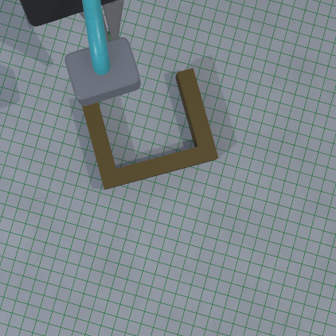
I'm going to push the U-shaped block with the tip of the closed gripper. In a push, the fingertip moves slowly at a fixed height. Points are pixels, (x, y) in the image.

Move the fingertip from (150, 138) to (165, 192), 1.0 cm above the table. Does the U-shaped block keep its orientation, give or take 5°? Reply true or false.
true

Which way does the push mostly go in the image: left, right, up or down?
down
